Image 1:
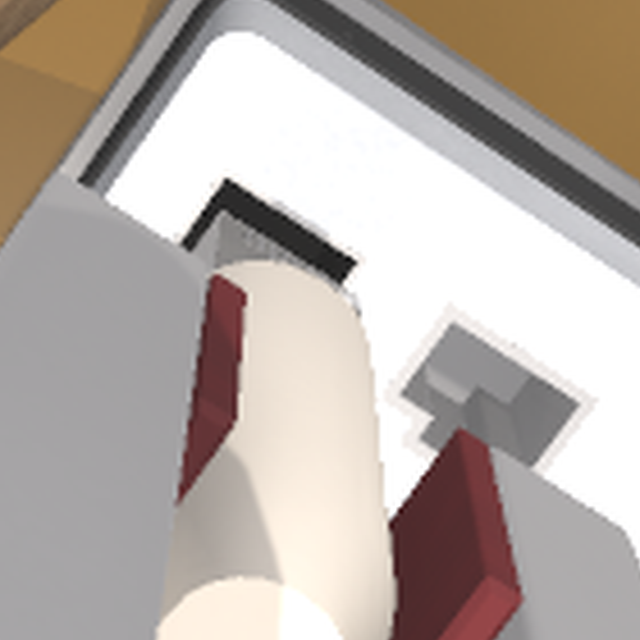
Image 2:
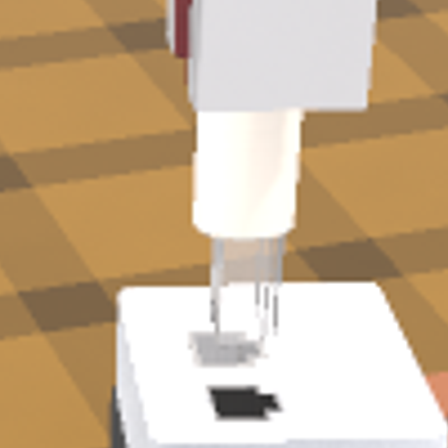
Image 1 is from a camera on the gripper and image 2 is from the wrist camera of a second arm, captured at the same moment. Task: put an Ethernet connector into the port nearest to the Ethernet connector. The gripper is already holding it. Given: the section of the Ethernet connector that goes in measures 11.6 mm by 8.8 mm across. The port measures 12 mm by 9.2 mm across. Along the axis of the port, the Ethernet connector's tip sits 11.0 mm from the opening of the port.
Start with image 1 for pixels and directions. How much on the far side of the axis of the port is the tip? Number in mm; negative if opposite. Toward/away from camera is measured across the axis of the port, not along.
-1.0

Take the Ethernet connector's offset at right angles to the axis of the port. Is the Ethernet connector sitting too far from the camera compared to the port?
No

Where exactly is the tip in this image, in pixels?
x=264, y=289

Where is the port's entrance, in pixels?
x=266, y=256

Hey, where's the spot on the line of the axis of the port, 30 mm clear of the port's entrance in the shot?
x=258, y=402

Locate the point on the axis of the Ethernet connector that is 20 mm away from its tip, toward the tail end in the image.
x=259, y=392

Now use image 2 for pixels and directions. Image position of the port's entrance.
x=237, y=403

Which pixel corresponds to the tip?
x=236, y=331

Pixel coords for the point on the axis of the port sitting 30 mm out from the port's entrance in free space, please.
x=250, y=195

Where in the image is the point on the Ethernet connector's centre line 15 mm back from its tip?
x=242, y=225

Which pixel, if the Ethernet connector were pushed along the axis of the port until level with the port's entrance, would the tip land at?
x=232, y=404

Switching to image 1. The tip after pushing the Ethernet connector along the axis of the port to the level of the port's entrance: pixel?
x=267, y=243

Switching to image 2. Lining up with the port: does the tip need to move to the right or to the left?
right
